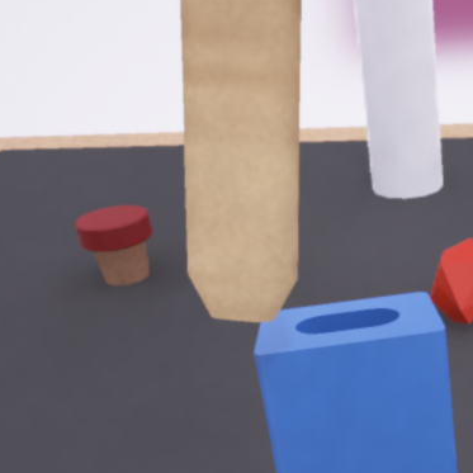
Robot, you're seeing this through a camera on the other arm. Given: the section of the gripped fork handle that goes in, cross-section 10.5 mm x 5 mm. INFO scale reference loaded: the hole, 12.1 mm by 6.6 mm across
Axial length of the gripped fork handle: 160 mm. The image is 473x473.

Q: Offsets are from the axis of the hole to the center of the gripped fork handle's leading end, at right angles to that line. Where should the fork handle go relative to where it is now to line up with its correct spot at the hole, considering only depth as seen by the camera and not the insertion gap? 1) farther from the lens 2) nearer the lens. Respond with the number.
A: 1
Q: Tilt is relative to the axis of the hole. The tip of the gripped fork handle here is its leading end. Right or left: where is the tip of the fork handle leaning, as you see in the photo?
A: left
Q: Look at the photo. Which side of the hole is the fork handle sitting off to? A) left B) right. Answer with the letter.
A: A
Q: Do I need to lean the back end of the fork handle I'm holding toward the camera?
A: Yes.
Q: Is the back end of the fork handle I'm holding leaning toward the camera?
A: No.
